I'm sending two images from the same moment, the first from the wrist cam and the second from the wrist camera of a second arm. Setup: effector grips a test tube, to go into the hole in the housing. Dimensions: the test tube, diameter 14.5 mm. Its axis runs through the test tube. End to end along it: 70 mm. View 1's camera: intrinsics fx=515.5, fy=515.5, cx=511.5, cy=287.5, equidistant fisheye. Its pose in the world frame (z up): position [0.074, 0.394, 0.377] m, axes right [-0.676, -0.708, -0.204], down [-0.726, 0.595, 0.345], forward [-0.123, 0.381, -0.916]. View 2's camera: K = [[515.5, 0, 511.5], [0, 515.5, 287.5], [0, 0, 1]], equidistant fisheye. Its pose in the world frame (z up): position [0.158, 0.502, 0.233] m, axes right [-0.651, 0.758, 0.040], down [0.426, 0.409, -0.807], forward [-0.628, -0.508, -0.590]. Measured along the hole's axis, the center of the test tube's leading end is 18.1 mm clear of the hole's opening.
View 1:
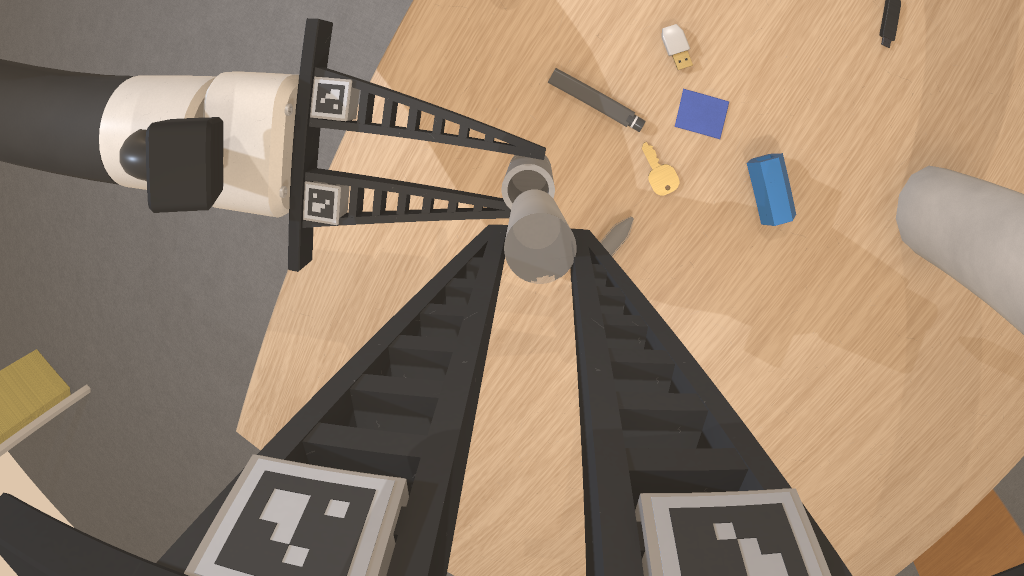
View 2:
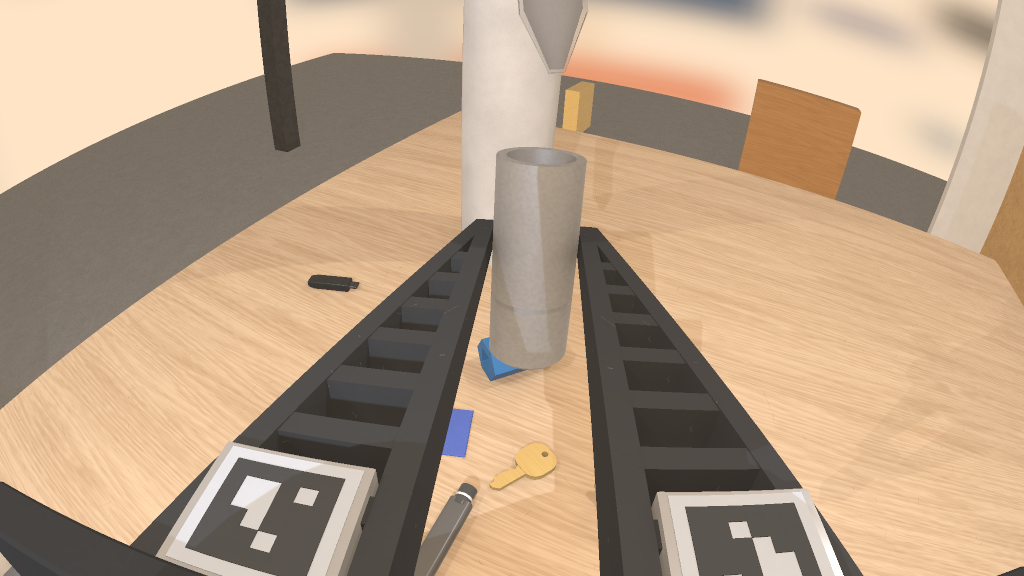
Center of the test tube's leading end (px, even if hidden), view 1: (533, 207)
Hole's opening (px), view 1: (528, 190)
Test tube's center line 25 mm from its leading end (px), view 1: (535, 218)
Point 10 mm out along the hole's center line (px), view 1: (527, 195)
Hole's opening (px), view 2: (541, 156)
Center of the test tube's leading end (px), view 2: (556, 72)
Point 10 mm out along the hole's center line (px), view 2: (544, 110)
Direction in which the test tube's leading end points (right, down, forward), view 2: [0.06, 0.89, 0.44]
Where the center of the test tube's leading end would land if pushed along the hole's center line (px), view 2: (550, 154)
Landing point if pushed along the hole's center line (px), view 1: (534, 196)
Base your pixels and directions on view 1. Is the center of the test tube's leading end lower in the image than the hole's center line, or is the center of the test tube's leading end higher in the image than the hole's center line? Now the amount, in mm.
Lower, 2.4 mm
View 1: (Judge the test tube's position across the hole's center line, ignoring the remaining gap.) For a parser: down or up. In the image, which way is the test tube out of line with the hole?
down
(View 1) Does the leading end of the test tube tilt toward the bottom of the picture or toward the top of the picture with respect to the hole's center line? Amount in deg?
Down, 6°
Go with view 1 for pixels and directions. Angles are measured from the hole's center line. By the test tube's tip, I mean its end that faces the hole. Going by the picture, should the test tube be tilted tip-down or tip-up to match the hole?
tip-up
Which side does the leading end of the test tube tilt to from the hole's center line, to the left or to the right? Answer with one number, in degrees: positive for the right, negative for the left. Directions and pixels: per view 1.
-1
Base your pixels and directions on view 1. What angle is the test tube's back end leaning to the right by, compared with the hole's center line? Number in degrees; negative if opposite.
+1
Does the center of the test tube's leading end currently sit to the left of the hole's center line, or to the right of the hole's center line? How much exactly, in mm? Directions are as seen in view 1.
Right, 2.2 mm
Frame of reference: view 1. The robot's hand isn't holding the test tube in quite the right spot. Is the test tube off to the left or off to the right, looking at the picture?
It's off to the right.
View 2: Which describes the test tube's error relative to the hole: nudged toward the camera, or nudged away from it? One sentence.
It's nudged away from the camera.
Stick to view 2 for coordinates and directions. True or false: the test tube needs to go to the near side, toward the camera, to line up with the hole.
True
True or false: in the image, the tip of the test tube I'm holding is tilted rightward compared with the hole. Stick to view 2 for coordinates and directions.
True
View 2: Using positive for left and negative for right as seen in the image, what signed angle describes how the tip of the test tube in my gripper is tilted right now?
-7°
